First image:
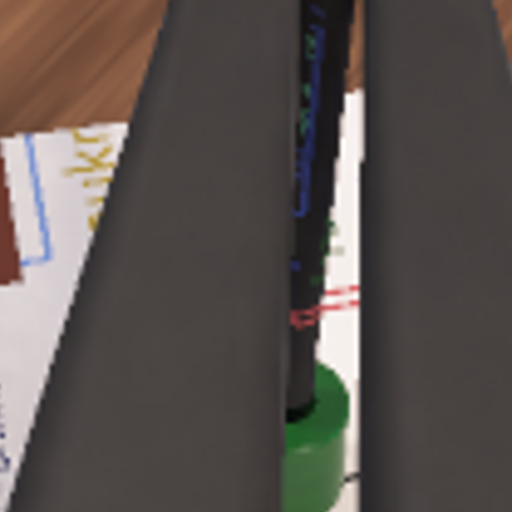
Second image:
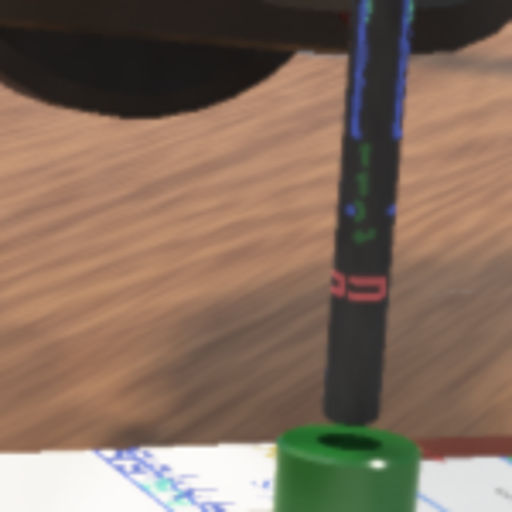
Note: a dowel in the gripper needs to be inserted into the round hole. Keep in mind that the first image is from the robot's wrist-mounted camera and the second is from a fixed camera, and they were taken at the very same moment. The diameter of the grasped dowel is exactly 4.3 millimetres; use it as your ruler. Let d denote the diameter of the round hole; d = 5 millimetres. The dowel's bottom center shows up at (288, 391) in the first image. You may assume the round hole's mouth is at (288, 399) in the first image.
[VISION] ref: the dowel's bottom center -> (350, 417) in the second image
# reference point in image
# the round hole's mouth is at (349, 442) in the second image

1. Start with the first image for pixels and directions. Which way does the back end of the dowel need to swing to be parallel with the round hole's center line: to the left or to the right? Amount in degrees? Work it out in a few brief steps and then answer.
Bottom at (288, 391)
30 mm back along its center line: (314, 123)
If it were straight, that would be at (302, 151)
The difference has a component of 11.1 px to the right
At about 12.72 px/mm, that's 11.1 / 12.72 = 0.9 mm
Its back end leans asin(0.9 / 30) = 2° that way, so its bottom points to the left
Final answer: Left, 2 deg
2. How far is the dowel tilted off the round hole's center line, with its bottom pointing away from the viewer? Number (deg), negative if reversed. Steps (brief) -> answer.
If it were straight, the dowel would be seen about 38° from end-on
It's seen about 44° from end-on
Its back end leans 44 - 38 = 6° away from the viewer, so its bottom points toward the viewer
Final answer: -6
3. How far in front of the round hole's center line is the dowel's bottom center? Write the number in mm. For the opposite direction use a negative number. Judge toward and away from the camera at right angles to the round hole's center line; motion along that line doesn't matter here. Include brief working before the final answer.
The first image: bottom at (288, 391), round hole at (288, 399)
The second image: bottom at (350, 417), round hole at (349, 442)
Let g be the gap along the axis, d the offset away from the first image's camera, and s the offset to the right in the first image
s ≈ 0.0 mm
In the first image it looks 0.7 mm out along the axis: 0.61 g + 0.79 d = 0.7
In the second image it looks 1.8 mm out along the axis: 0.97 g - 0.25 d - 0.05 s = 1.8
Solving: g = 1.7 mm, d = -0.5 mm
Final answer: +0.5
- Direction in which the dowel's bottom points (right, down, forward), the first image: [-0.07, 0.83, 0.56]
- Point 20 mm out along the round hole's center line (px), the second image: (372, 178)
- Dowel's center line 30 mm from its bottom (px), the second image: (380, 23)
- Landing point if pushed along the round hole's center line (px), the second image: (348, 440)
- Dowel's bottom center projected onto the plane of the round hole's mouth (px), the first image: (287, 404)
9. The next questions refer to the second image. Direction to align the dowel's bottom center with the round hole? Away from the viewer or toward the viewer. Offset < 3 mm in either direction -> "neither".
neither
